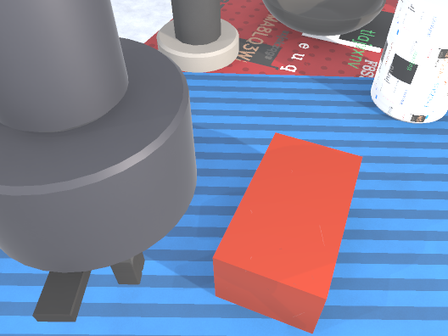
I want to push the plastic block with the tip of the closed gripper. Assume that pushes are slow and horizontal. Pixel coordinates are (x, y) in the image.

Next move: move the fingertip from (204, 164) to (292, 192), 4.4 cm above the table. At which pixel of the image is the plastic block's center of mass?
(292, 223)

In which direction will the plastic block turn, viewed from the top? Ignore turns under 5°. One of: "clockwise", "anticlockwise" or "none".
clockwise
